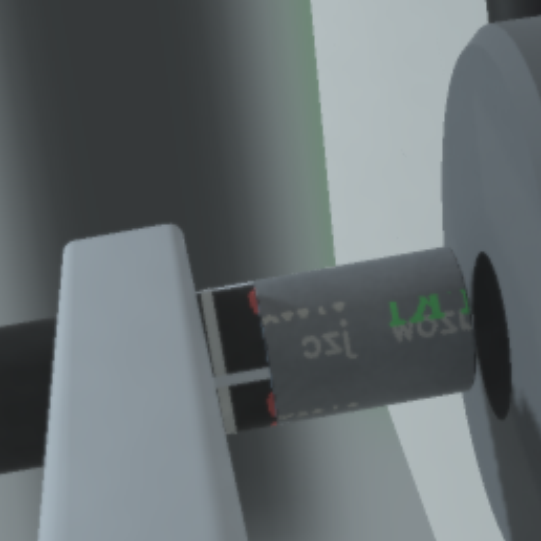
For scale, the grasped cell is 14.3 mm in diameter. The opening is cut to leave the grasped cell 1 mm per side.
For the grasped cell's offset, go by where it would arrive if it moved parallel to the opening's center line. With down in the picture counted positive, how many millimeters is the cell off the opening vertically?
-2.2 mm
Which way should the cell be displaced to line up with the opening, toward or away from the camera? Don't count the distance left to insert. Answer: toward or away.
toward
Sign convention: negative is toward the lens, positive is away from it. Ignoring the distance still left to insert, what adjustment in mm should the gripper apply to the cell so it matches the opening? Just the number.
-2.9
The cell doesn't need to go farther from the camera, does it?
No, it doesn't.
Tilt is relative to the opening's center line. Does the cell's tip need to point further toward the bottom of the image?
Yes
